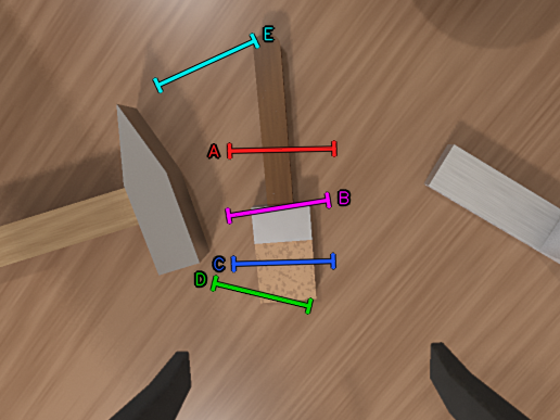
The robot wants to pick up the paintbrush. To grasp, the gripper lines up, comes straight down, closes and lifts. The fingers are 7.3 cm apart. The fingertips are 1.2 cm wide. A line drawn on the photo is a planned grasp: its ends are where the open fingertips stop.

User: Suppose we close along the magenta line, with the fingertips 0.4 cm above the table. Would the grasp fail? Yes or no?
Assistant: No
